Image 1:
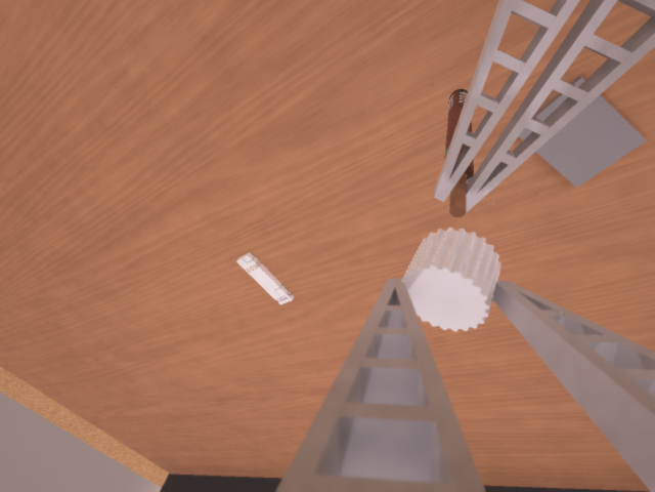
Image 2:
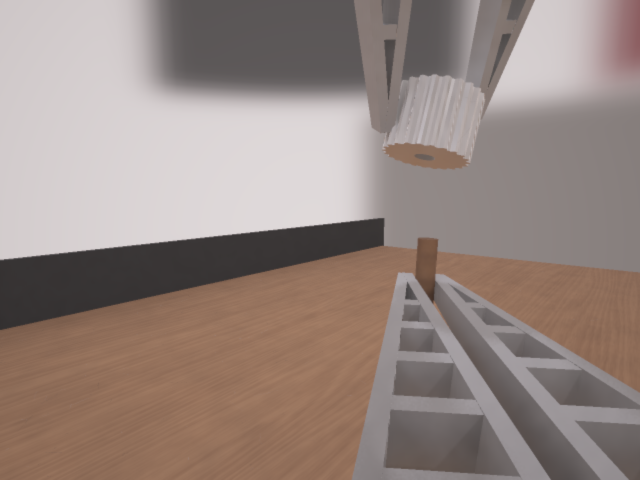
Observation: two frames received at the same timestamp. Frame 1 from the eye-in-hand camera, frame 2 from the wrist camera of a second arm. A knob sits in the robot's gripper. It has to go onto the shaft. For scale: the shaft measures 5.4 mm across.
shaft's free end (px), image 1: x=457, y=210
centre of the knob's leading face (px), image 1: x=457, y=260
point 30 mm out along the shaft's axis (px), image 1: x=456, y=269
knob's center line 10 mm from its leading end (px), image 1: x=448, y=282
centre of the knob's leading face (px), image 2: x=424, y=157
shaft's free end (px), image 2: x=427, y=238
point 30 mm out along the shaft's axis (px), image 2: x=436, y=125
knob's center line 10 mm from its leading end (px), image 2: x=432, y=121
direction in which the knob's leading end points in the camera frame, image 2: [-0.23, 0.97, 0.02]
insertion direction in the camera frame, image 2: [-0.03, 0.99, 0.13]
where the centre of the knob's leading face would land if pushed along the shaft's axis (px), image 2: x=419, y=237
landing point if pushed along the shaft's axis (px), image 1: x=458, y=218
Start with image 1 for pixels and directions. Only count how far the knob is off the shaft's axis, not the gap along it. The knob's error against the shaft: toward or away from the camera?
Away
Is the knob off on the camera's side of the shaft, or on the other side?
the other side
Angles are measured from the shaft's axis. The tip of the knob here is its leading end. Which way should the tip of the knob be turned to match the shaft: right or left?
Left
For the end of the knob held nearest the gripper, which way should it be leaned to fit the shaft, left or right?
right
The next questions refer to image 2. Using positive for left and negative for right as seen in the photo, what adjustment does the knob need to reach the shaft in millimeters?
-2.4 mm
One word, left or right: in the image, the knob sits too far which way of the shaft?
left
